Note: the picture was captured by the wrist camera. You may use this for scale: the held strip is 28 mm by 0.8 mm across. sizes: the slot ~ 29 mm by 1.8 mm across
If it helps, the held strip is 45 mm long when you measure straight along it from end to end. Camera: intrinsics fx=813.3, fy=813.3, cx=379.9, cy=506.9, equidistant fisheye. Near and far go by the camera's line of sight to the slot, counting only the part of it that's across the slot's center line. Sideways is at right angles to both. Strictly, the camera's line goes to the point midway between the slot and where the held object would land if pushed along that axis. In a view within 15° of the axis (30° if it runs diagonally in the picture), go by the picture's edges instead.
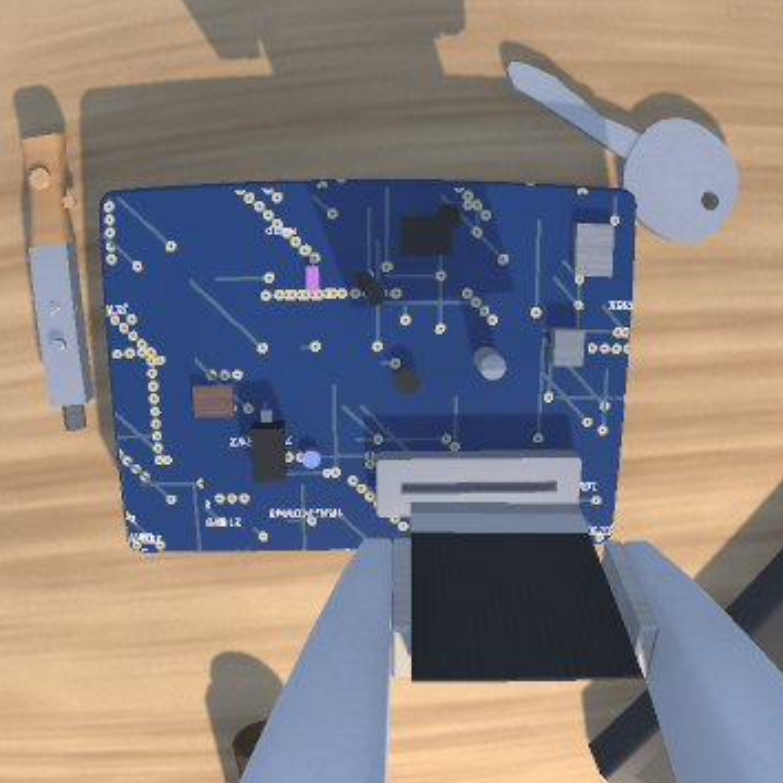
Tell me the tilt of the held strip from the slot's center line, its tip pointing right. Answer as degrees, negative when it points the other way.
6.4
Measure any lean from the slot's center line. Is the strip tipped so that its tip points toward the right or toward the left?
Its tip points toward the right.
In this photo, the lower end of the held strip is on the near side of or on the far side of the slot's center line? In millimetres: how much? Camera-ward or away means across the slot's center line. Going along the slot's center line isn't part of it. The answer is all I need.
3 mm to the near side
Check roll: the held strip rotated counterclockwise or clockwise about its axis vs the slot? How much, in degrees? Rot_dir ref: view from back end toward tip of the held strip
0.4° counterclockwise
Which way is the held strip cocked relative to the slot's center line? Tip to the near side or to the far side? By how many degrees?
3.6° to the near side
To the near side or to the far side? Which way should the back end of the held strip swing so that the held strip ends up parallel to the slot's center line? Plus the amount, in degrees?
3.6° to the near side
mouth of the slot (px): (480, 487)
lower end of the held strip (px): (494, 504)
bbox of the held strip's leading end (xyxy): [412, 502, 575, 507]
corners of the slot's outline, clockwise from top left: (402, 484), (556, 482), (555, 490), (402, 493)
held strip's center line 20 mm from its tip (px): (507, 567)
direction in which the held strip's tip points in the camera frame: [0.03, -0.46, 0.89]
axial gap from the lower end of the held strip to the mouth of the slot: 16 mm
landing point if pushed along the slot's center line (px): (479, 473)
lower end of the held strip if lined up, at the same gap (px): (495, 520)
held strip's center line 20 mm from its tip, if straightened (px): (518, 554)
